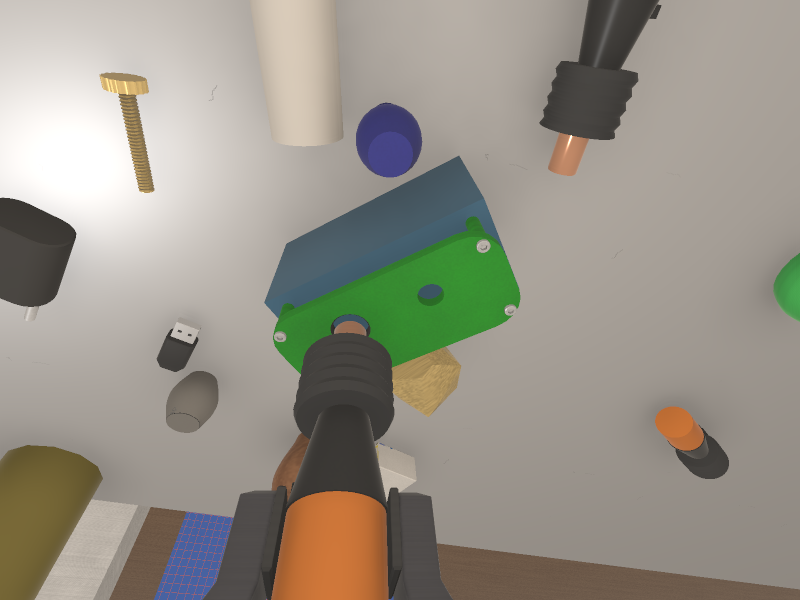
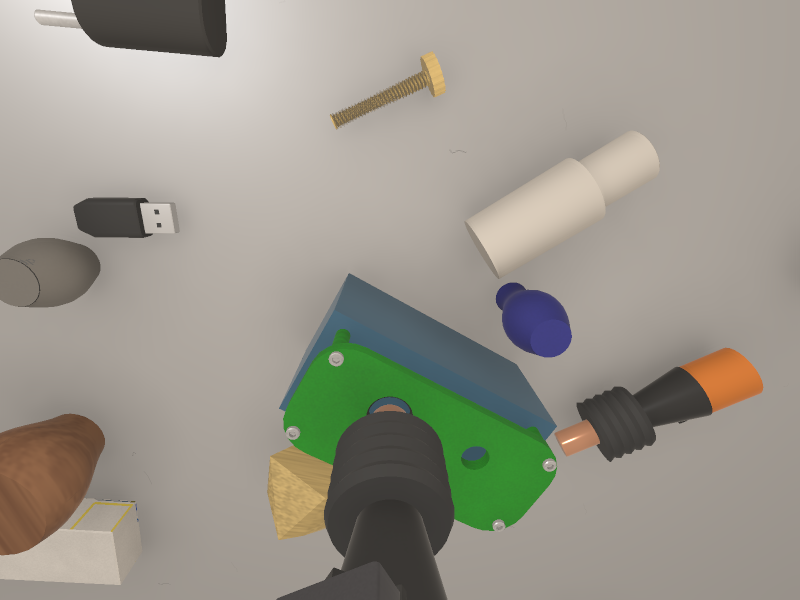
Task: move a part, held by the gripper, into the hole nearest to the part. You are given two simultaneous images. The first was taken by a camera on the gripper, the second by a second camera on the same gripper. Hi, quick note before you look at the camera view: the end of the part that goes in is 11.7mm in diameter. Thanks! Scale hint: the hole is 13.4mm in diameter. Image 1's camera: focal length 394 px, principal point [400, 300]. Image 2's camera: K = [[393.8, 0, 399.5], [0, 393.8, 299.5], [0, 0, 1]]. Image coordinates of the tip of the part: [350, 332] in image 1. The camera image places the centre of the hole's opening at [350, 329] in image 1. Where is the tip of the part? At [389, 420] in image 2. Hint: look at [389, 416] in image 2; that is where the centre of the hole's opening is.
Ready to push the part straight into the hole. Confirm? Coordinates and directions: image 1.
Yes. It's lined up and straight, so slide it straight in.

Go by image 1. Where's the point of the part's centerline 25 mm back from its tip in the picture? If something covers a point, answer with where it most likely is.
[346, 385]

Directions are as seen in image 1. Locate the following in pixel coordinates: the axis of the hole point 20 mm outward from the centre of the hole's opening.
[347, 370]

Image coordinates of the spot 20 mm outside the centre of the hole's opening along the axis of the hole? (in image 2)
[389, 461]

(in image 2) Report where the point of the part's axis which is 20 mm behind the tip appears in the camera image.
[389, 466]

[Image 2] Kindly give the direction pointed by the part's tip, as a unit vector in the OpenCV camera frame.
[-0.02, -0.31, 0.95]

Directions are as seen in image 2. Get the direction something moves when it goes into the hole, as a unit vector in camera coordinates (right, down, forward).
[-0.02, -0.31, 0.95]

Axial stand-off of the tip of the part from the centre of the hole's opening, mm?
2 mm

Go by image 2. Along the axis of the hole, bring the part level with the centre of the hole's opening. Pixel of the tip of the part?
[389, 416]

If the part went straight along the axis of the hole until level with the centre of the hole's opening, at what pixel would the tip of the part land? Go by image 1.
[350, 329]
